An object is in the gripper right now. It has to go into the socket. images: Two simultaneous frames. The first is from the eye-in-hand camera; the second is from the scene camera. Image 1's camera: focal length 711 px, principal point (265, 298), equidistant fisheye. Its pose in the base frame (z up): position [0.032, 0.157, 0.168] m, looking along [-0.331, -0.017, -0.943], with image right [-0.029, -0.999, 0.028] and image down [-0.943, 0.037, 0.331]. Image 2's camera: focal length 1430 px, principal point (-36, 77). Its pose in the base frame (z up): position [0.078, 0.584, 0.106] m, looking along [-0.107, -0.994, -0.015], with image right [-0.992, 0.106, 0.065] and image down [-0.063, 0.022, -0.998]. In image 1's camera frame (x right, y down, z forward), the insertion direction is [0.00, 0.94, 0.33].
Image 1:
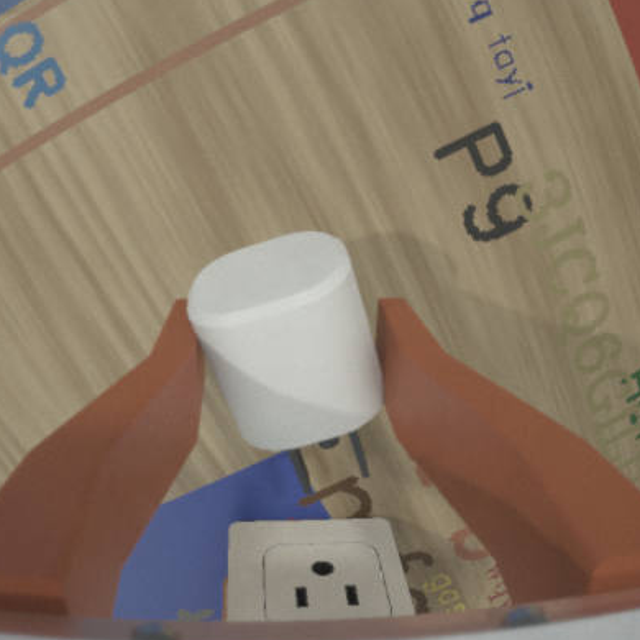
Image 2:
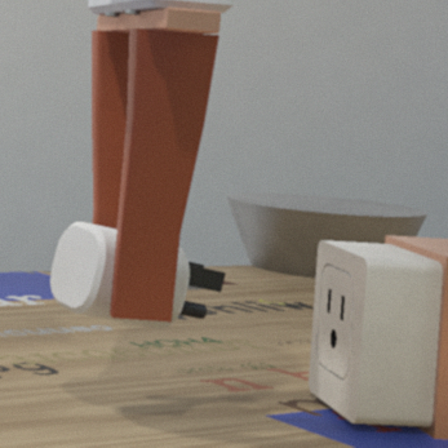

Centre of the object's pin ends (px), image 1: (333, 460)
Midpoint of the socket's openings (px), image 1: (324, 582)
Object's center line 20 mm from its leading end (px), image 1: (308, 392)
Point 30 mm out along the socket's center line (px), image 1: (330, 488)
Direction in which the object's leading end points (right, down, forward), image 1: [0.30, 0.82, 0.48]
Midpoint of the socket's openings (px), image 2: (334, 320)
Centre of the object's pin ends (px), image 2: (208, 294)
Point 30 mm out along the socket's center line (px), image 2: (243, 315)
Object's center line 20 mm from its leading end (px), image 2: (155, 282)
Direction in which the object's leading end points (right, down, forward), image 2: [0.89, 0.23, 0.38]
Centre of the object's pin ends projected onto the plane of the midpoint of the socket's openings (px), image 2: (336, 300)
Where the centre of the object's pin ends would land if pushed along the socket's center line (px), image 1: (324, 599)

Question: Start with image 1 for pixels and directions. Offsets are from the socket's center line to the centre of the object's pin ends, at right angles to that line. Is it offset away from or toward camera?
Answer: Toward

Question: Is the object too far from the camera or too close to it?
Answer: Too close to the camera, by 6.5 mm.

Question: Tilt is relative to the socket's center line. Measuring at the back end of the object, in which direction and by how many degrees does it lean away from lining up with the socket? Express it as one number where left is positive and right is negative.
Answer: +16.4°

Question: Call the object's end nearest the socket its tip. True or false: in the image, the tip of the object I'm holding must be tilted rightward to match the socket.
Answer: False

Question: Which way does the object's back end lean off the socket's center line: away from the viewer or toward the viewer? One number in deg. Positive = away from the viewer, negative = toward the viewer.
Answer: -13.2

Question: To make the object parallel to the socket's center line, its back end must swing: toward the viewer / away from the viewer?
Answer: Away

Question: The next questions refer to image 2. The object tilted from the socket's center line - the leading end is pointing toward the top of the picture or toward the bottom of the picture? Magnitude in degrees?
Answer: 7.1 deg down

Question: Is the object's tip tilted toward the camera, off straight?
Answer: No.

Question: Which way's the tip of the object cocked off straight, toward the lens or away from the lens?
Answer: Away
